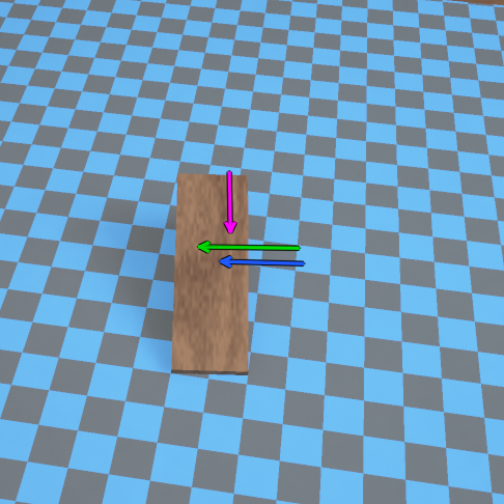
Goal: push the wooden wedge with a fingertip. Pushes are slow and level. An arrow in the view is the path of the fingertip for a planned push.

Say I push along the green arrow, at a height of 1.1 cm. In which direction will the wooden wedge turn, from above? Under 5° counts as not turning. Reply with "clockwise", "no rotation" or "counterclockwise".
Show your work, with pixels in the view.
The push goes from (298, 248) to (199, 246).
In the view, it goes mostly left.
The center of mass is at (210, 257).
The push's line passes above the center of mass.
Pushing left, above the center of mass, turns it counterclockwise.
Answer: counterclockwise
